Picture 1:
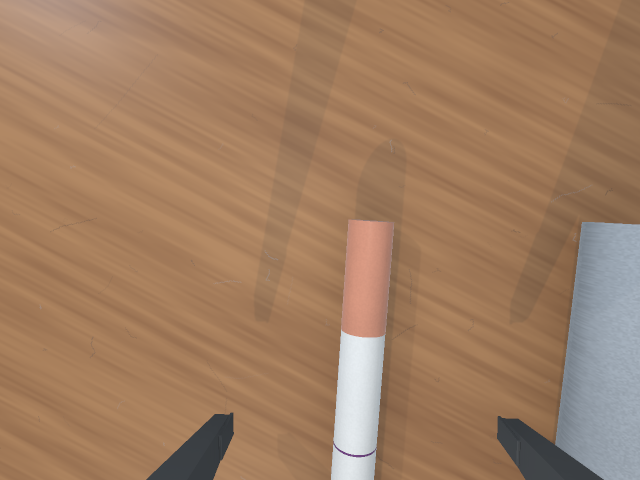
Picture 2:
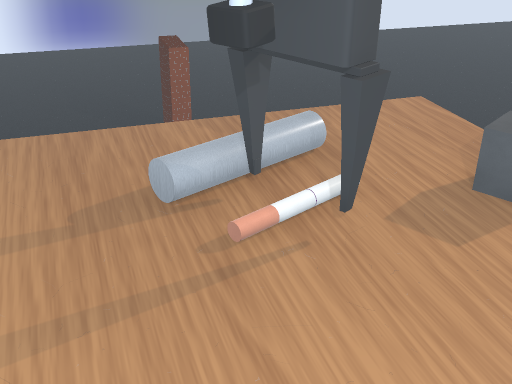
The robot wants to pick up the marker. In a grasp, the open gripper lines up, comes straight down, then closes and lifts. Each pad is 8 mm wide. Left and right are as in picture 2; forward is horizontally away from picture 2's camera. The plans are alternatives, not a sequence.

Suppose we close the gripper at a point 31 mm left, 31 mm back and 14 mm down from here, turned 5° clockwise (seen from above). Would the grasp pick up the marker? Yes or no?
Yes

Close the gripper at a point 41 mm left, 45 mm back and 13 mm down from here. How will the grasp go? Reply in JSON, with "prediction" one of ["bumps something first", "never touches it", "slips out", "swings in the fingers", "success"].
{"prediction": "success"}

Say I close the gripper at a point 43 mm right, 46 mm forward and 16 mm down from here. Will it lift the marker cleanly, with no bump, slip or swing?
Yes

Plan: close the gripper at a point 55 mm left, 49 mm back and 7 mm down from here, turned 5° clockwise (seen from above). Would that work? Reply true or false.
false

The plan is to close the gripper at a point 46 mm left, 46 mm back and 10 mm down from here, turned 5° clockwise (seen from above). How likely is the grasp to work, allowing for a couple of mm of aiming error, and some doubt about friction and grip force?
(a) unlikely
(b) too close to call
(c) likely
b

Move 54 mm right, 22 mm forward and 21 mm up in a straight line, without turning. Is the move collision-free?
Yes.

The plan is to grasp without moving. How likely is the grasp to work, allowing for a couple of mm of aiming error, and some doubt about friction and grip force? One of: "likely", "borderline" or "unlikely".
unlikely

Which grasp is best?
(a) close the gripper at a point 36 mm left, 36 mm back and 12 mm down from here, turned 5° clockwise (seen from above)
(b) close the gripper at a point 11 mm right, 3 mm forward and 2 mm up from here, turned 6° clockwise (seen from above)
(a)

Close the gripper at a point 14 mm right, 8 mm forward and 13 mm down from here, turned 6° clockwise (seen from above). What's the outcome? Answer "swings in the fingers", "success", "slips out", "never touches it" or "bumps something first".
success

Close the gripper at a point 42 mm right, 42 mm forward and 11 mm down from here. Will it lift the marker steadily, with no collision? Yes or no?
Yes
